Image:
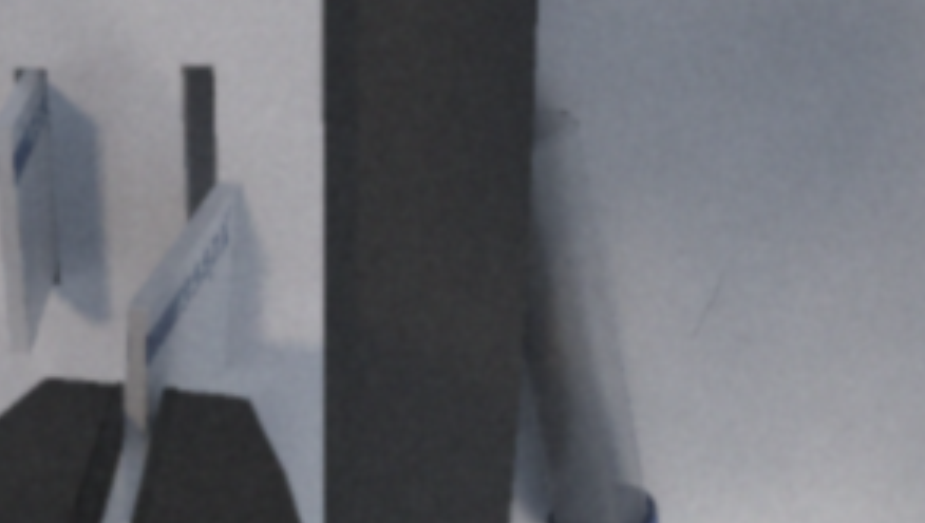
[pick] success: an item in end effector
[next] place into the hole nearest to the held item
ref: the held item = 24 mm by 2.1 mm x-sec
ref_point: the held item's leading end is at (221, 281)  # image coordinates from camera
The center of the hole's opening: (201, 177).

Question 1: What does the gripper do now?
Tilt the item's rear end 14° right and 2° toward the camera, pivoting on its leading end. Twist it 5° counterclockwise, as seen from its rear end. Shift the item 2.8 mm left and 12.1 mm toward the camera. Then slide it straight in.
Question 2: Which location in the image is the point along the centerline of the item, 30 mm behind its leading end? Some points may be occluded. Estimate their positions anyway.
(141, 412)
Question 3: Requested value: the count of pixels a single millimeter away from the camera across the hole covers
8.5
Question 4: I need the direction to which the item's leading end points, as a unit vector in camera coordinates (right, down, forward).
[0.20, -0.27, 0.94]
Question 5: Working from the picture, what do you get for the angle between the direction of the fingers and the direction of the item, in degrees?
10°
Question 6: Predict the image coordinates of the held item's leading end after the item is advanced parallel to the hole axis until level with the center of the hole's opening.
(221, 278)
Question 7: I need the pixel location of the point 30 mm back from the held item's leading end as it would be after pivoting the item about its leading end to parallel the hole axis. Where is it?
(218, 410)
